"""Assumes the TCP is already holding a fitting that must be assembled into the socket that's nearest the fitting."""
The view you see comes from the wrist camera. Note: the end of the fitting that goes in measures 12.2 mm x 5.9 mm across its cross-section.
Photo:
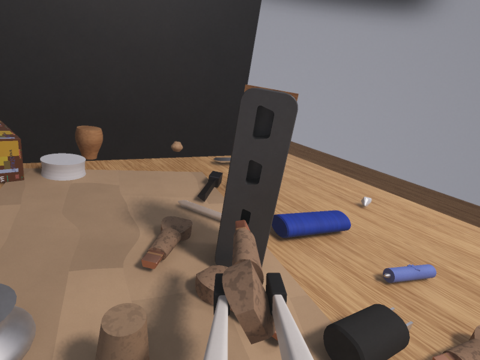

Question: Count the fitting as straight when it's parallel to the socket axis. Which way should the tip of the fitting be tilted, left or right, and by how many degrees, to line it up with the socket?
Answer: Right, 8 degrees

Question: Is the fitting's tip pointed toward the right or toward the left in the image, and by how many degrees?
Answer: Toward the left, 8°

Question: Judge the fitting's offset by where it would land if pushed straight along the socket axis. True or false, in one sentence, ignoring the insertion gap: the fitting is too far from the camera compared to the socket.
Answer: False, it is not too far from the camera.

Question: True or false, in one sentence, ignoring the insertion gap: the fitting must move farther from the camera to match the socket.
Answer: True, it must move farther from the camera.

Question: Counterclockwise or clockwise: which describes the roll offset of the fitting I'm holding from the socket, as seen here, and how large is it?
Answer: Counterclockwise, 32°.

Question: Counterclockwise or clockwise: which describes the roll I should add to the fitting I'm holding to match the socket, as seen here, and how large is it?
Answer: Clockwise, 32°.
